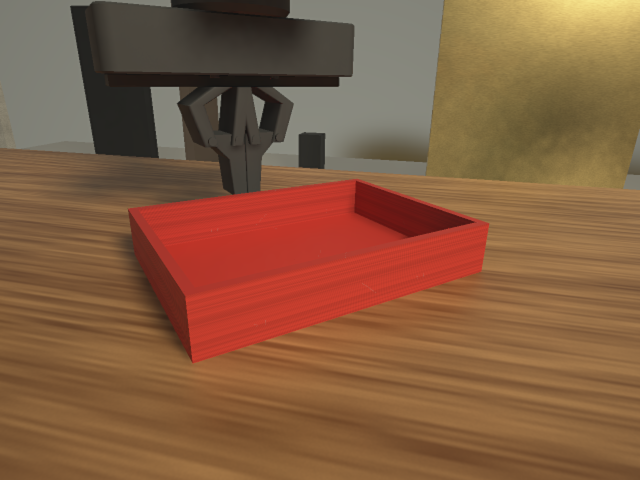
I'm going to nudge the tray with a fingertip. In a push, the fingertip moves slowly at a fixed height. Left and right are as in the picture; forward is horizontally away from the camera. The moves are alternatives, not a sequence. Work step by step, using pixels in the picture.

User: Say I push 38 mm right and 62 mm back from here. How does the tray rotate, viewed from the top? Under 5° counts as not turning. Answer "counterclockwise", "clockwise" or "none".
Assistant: Center of mass: (302, 248)
Path: (241, 190) to (298, 224)
The line of the push goes through the center of mass.
That leaves almost no lever to turn it.
Answer: none

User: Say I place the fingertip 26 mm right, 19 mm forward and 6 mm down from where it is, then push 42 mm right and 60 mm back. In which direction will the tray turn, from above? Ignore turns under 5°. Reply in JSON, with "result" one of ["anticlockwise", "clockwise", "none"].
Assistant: Center of mass: (302, 248)
Path: (286, 193) to (356, 223)
Looking along the push, its line passes 37 mm left of the center of mass.
Pushing on the left turns it clockwise.
Answer: {"result": "clockwise"}

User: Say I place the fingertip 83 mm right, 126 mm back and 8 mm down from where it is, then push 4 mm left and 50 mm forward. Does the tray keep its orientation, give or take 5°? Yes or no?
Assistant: Center of mass: (302, 248)
Path: (417, 306) to (384, 251)
Looking along the push, its line passes 37 mm right of the center of mass.
Pushing on the right turns it counterclockwise.
Answer: No

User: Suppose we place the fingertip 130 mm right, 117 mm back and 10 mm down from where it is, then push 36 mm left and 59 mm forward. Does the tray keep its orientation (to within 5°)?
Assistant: Center of mass: (302, 248)
Path: (538, 301) to (410, 242)
Looking along the push, its line passes 49 mm right of the center of mass.
Pushing on the right turns it counterclockwise.
Answer: No.

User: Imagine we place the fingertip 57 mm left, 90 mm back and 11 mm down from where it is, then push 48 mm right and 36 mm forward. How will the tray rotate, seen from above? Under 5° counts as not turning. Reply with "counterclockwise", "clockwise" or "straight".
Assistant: Center of mass: (302, 248)
Path: (73, 265) to (207, 237)
Looking along the push, its line passes 39 mm left of the center of mass.
Pushing on the left turns it clockwise.
Answer: clockwise

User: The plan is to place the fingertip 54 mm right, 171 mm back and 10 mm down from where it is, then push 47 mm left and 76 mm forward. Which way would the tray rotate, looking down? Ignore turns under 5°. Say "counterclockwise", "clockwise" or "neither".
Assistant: Center of mass: (302, 248)
Path: (341, 402) to (222, 272)
Looking along the push, its line passes 43 mm left of the center of mass.
Pushing on the left turns it clockwise.
Answer: clockwise

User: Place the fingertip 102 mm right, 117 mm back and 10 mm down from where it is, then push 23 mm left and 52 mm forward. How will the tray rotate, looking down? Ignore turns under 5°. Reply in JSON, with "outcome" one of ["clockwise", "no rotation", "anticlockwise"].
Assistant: Center of mass: (302, 248)
Path: (462, 301) to (381, 247)
Looking along the push, its line passes 35 mm right of the center of mass.
Pushing on the right turns it counterclockwise.
Answer: {"outcome": "anticlockwise"}

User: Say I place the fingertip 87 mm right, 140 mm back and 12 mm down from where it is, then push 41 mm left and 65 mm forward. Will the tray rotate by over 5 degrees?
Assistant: Center of mass: (302, 248)
Path: (437, 338) to (313, 257)
The line of the push goes through the center of mass.
That leaves almost no lever to turn it.
Answer: No.
